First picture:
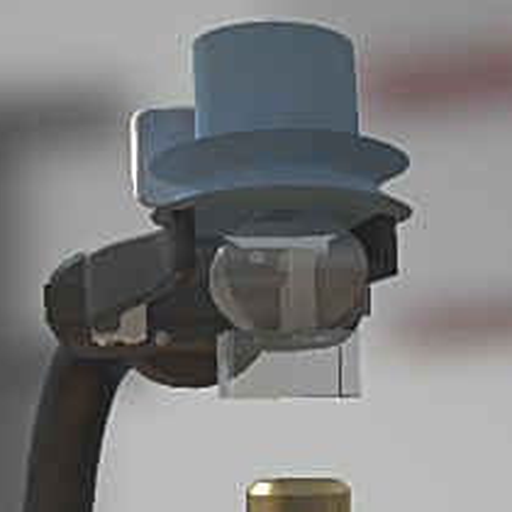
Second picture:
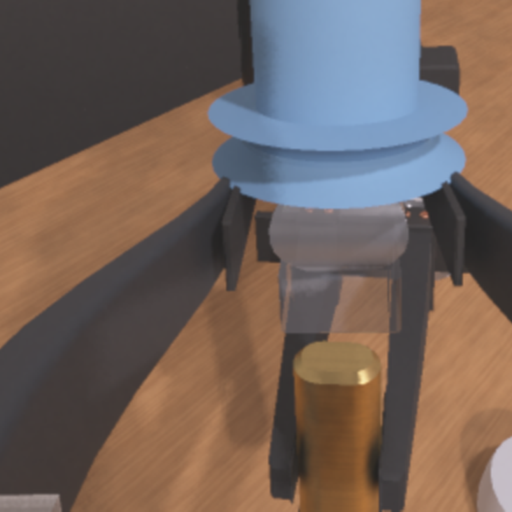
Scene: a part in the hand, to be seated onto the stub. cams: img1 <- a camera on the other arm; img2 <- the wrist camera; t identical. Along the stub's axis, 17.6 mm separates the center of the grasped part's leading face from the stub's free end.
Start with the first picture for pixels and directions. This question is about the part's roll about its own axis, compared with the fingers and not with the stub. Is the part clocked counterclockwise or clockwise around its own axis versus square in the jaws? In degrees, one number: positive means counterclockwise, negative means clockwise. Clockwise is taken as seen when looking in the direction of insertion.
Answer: -1.8
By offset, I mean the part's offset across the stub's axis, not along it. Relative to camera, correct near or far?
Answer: Near
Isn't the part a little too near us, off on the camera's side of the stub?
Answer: No
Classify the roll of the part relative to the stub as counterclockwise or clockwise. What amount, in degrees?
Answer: Counterclockwise, 3.1°
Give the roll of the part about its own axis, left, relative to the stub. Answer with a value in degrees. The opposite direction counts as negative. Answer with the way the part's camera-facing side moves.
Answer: -3.1
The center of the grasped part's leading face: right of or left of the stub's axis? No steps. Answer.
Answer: Left
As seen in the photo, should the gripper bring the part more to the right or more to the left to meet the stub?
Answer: It should bring it more to the right.
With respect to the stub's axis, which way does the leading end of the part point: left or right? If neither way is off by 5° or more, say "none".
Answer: none
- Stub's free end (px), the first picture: (298, 480)
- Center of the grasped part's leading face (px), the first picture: (287, 397)
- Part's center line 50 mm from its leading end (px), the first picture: (279, 170)
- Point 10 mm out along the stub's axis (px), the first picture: (297, 433)
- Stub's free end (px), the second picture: (336, 356)
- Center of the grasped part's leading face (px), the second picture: (340, 306)
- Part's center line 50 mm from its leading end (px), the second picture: (337, 108)
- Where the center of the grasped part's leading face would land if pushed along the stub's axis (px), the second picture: (341, 367)
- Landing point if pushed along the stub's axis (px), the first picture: (288, 478)
